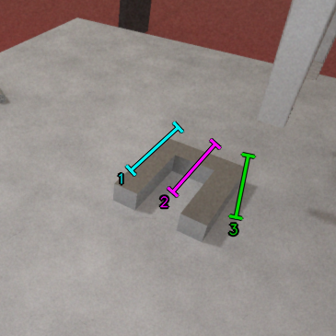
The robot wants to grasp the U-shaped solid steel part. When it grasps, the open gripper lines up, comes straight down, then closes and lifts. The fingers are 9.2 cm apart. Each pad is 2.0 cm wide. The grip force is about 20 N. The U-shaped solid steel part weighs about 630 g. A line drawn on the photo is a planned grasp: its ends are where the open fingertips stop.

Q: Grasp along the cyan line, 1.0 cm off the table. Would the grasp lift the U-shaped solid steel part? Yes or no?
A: No
